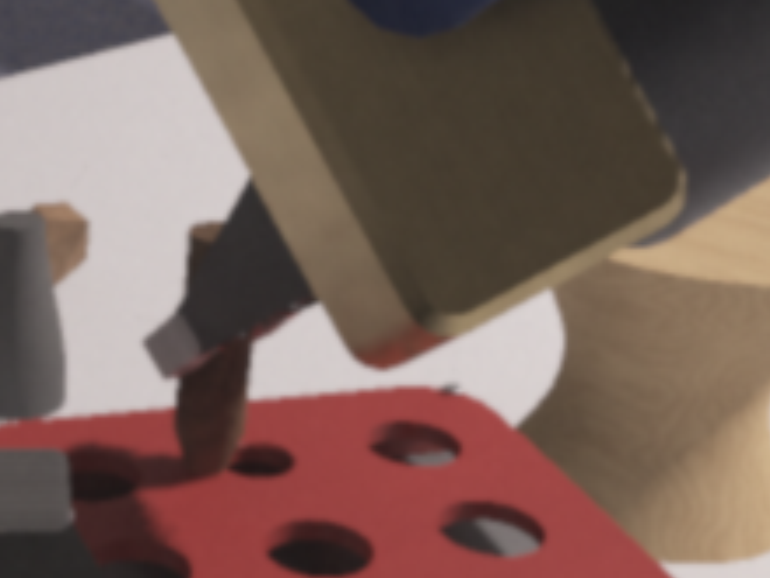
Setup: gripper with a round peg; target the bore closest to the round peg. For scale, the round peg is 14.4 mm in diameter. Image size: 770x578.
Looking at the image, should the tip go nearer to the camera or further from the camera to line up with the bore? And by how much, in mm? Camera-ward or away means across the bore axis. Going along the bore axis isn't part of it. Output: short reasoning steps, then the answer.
Tip at (205, 466), bore at (256, 459)
Gap along the axis ≈ 0.4 mm
Pushed straight in, it lands at (205, 468)
Its miss has a component of 13.0 px nearer to the camera
Scale that way ≈ 2.33 px/mm
Offset = 13.0 / 2.33 = 5.6 mm
So: Further, 5.6 mm
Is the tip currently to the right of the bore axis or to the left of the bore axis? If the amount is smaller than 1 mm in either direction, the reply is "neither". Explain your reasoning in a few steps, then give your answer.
Tip at (205, 466), bore at (256, 459)
Gap along the axis ≈ 0.4 mm
Pushed straight in, it lands at (205, 468)
Its miss has a component of 50.0 px to the left
Scale that way ≈ 4.89 px/mm
Offset = 50.0 / 4.89 = 10.2 mm
So: Left
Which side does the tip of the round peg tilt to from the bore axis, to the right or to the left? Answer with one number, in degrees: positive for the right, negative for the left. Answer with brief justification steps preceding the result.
Tip at (205, 466)
20 mm back along its center line: (213, 375)
If it were straight, that would be at (211, 377)
The difference has a component of 2.3 px to the right
At about 5.09 px/mm, that's 2.3 / 5.09 = 0.5 mm
Its top leans asin(0.5 / 20) = 1° that way, so its tip points to the left
So: -1
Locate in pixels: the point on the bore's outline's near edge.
(255, 476)
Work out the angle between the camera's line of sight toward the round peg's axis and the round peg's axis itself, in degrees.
64°
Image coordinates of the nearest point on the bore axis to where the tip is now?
(256, 457)
